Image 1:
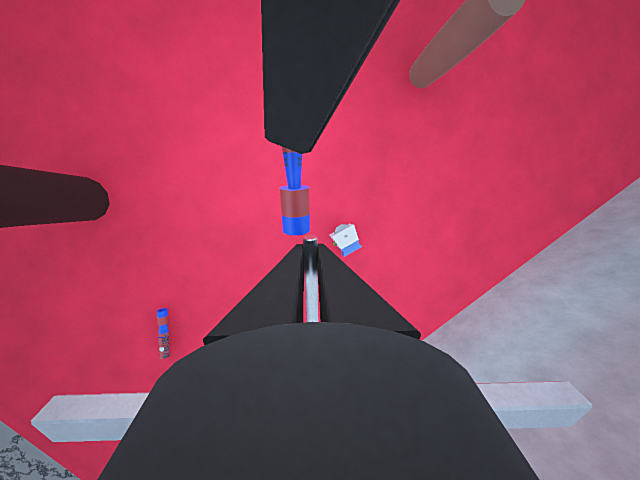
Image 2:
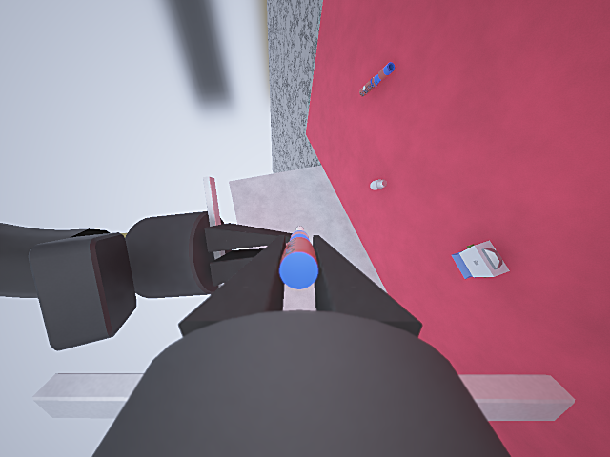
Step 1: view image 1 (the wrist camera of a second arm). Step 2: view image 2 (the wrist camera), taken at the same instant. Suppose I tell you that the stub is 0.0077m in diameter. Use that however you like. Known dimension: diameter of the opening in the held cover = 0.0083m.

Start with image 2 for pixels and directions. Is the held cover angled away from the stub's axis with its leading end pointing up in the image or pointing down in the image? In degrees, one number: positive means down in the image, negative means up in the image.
0

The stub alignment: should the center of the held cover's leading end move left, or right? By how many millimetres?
0.7 mm right

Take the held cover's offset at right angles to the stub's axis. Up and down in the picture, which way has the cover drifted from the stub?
Up

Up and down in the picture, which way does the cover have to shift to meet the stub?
Down

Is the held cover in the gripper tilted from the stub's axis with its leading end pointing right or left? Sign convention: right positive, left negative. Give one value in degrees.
0

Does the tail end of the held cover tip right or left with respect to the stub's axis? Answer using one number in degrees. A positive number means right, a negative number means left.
0
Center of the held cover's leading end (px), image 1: x=296, y=230
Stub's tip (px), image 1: x=309, y=237
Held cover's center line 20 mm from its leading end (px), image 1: x=294, y=191
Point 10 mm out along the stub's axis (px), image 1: x=309, y=218
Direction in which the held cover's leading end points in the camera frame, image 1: [0.02, 0.92, 0.40]
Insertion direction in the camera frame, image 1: [0.02, 0.92, 0.39]
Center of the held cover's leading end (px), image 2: x=299, y=239
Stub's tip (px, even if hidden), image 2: x=300, y=247
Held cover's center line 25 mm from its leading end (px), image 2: x=299, y=245
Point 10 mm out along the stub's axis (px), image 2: x=300, y=249
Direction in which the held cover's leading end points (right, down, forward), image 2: [0.02, -0.10, 0.99]
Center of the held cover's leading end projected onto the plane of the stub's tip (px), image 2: x=299, y=238
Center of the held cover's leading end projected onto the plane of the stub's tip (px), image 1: x=296, y=237
